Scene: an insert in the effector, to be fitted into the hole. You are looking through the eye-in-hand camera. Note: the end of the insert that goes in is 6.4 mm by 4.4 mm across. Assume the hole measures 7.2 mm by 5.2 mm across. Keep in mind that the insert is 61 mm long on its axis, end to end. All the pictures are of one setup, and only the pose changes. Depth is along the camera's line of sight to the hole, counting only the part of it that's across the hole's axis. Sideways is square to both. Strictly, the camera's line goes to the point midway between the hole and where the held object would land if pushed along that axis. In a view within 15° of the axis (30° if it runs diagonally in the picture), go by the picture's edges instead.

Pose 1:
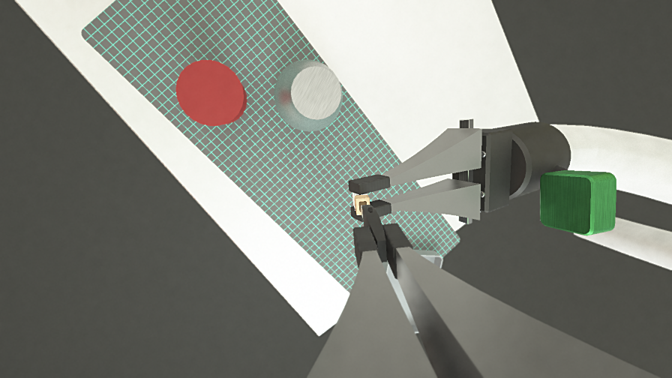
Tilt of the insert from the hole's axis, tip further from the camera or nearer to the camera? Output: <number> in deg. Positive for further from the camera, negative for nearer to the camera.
0
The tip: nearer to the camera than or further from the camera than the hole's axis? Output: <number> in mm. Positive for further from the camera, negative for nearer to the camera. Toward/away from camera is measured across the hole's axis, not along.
0
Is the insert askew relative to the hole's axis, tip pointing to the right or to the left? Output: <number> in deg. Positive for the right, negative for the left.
0
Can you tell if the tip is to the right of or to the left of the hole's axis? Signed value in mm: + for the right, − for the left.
0
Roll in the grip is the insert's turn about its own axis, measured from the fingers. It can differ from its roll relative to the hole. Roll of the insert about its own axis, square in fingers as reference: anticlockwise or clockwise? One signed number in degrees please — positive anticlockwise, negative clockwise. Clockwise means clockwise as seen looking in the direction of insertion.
0
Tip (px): [364, 209]
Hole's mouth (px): [363, 206]
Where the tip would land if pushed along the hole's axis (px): [363, 206]
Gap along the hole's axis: 6 mm

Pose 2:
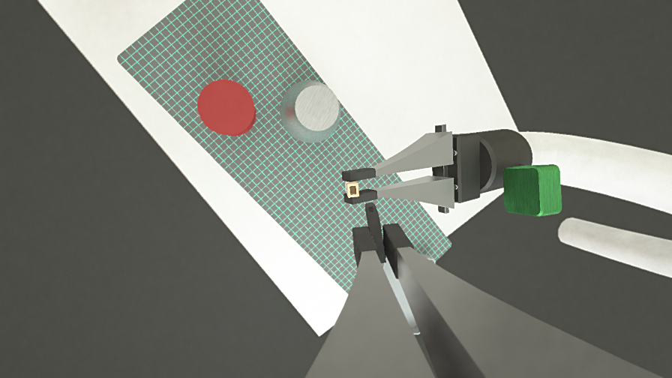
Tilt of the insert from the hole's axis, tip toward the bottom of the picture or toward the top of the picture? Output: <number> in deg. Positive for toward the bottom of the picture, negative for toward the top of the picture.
-7
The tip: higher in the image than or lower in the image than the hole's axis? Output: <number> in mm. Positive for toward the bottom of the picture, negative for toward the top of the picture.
1
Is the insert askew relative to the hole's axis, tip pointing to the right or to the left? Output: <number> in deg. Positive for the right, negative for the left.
3
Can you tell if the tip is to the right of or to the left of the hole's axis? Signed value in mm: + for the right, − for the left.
5
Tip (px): [369, 206]
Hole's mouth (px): [353, 190]
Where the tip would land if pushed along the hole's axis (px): [359, 191]
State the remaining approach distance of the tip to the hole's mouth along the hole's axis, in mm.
Hard to tell when looking along the axis: probably 38 to 64 mm. A side view would help.

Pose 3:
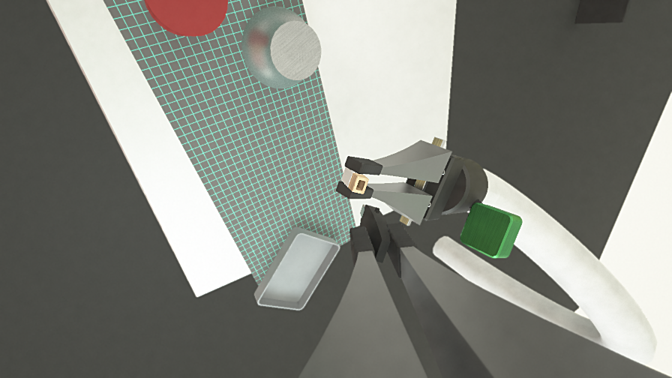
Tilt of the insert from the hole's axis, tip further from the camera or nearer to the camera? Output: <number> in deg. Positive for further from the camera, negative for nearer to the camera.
16
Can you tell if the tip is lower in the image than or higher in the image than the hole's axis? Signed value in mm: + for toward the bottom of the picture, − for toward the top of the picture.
9
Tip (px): [364, 209]
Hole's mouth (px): [360, 185]
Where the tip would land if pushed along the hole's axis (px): [355, 199]
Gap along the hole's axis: 17 mm

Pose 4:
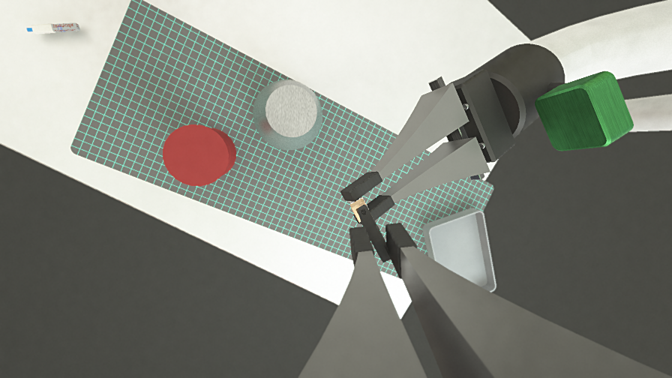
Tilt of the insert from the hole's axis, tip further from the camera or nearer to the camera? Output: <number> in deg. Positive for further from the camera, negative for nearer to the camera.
0
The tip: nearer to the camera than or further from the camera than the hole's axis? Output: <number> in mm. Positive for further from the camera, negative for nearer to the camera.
-1
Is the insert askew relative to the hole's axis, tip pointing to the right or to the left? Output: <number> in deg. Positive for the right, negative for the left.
0
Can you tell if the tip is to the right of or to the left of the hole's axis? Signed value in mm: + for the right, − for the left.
2
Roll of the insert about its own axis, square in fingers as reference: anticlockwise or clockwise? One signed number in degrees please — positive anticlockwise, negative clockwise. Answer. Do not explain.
23
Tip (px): [364, 209]
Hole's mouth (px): [361, 212]
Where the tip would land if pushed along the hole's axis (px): [364, 209]
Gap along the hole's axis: 1 mm
